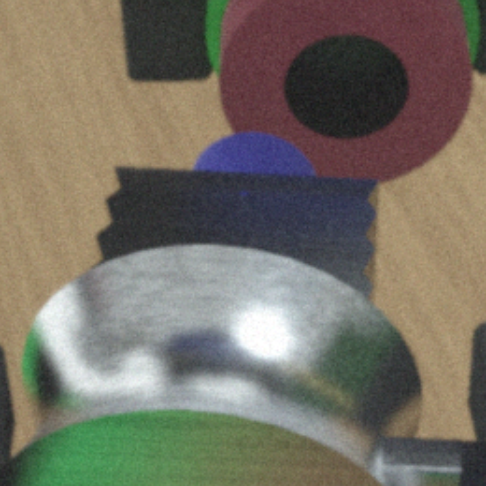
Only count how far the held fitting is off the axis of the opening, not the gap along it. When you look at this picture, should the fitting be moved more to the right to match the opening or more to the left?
right

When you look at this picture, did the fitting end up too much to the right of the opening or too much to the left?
left

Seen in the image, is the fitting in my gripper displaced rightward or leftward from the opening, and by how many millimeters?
Leftward, 8.8 mm

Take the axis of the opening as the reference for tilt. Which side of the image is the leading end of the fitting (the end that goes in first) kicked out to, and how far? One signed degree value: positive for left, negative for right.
-5°

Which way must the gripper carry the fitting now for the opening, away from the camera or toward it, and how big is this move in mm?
Toward the camera, 1.9 mm.
